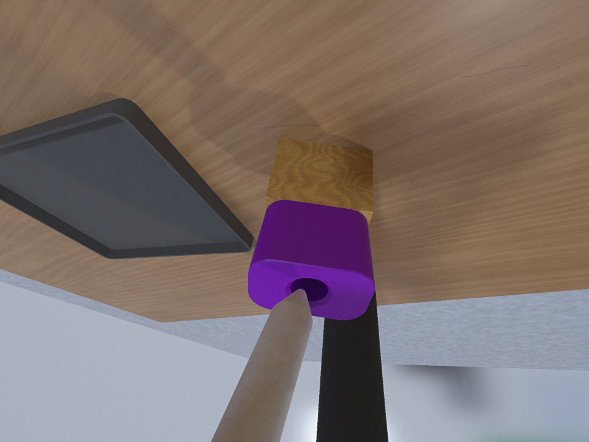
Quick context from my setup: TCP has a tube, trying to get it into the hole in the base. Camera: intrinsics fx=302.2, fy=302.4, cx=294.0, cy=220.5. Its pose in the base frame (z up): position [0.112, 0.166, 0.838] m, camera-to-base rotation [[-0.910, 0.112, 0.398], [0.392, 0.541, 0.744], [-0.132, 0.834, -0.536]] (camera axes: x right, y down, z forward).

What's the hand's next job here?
Tilt the tube's back end 9.5° right and 11.5° to the far side, pivoting on its tip. Move the tube 3.5 mm right and 8.5 mm to the far side. Then push it straight in.
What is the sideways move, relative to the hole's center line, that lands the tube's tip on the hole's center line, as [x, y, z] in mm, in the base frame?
[0.0, 8.9, 2.4]
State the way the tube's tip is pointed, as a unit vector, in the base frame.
[0.05, 0.49, -0.87]
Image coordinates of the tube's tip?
[301, 292]
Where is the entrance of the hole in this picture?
[308, 293]
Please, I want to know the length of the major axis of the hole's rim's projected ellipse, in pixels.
38 px
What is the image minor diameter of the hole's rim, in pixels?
23 px
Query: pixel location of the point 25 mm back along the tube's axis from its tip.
[284, 336]
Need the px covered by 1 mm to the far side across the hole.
1.3
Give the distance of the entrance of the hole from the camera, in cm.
14.8 cm
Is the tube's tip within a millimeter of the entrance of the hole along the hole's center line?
No
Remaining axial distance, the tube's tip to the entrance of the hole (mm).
6.6 mm
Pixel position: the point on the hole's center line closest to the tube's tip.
[307, 304]
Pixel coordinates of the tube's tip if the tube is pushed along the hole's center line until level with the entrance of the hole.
[302, 280]
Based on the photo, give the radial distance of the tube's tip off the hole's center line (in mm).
9.2 mm
